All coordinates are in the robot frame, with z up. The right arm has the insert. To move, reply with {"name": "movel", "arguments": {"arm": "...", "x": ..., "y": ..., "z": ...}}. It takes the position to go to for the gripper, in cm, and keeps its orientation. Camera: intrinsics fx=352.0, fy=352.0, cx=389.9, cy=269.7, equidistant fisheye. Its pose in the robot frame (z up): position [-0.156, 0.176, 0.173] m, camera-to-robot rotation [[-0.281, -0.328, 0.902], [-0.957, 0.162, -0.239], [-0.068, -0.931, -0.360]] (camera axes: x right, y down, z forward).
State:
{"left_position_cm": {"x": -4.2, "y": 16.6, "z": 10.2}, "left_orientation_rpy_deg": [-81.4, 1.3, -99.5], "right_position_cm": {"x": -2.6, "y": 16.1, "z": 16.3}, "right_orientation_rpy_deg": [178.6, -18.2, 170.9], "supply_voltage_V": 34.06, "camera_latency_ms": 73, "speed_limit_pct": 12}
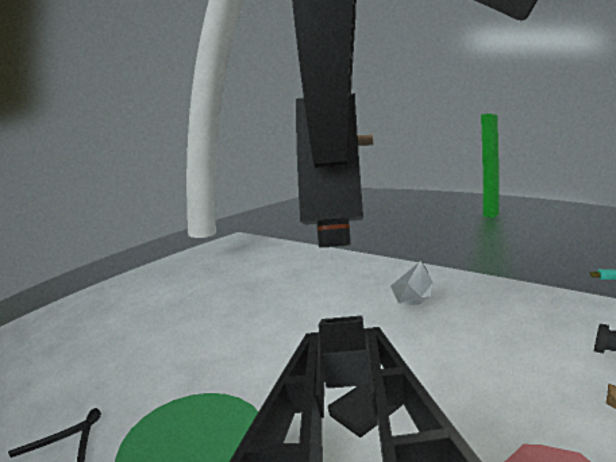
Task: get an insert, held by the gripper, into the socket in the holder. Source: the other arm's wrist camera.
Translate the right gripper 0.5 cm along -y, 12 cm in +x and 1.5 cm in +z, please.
{"name": "movel", "arguments": {"arm": "right", "x": 9.4, "y": 15.6, "z": 17.8}}
